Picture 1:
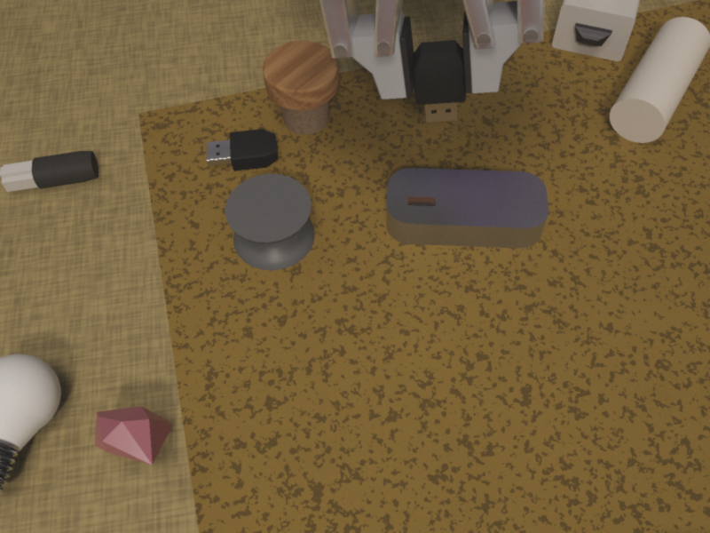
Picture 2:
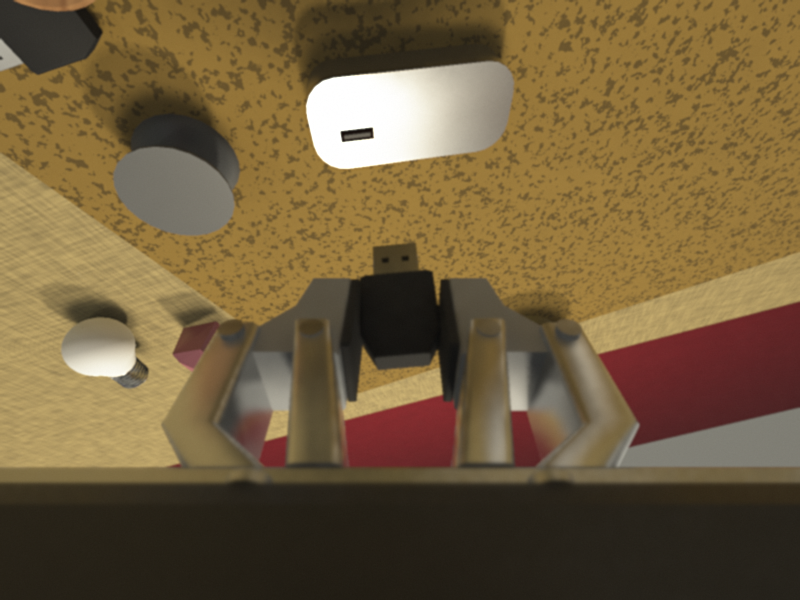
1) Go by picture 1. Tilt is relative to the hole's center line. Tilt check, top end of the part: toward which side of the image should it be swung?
Right
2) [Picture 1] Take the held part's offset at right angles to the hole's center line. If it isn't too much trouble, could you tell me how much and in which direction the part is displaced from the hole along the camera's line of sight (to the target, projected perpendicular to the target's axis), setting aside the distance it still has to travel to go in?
3.0 mm toward the camera
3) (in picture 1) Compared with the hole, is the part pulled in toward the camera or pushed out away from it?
Pulled in
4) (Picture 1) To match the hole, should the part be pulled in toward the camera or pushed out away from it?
Pushed out
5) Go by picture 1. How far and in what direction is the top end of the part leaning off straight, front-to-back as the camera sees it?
2° toward the camera
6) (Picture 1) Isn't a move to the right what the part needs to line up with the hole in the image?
No
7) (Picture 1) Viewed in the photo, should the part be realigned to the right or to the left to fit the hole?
Left
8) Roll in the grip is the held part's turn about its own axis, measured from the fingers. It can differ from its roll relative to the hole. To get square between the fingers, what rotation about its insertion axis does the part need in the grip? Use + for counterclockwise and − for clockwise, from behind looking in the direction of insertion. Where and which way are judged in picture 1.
-4°
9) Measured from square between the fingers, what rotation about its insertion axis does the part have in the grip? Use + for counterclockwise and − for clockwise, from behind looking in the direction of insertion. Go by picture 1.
4°
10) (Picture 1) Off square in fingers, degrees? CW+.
-4°
